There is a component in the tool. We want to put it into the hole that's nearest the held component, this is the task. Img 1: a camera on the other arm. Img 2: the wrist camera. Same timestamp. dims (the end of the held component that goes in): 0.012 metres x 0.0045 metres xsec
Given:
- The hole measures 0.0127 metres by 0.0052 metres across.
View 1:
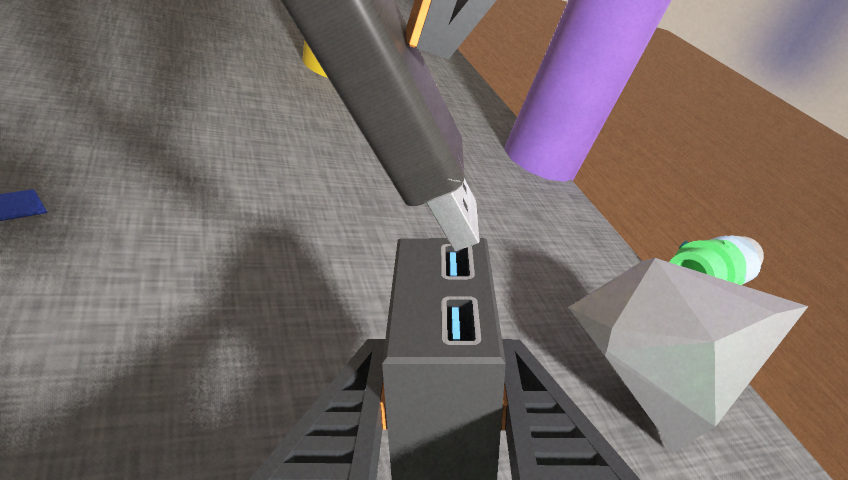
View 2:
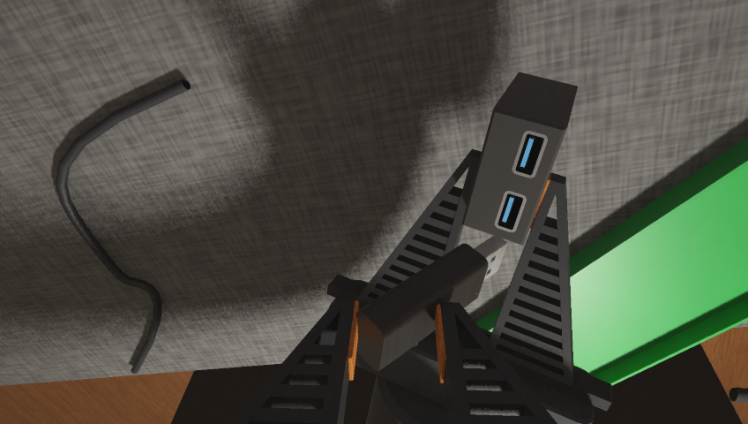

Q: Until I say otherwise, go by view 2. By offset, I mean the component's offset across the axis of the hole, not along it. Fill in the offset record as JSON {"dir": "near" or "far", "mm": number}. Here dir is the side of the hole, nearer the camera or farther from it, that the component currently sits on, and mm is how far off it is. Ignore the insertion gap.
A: {"dir": "far", "mm": 2}
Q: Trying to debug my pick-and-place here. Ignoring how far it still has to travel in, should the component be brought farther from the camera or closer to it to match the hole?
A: Closer
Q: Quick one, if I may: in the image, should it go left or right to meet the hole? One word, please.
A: left
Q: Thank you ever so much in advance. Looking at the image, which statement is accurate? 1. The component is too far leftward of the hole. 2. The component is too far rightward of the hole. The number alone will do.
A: 2
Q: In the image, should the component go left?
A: Yes
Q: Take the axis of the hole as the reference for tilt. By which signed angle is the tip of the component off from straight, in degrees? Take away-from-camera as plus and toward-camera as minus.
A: -8°
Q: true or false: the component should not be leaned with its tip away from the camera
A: false
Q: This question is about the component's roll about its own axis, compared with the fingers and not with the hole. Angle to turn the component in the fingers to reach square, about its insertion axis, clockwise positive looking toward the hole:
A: -8°
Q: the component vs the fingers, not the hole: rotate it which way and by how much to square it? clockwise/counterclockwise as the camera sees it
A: counterclockwise, 8°
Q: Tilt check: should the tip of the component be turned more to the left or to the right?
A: left
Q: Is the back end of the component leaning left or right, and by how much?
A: Left, 24°
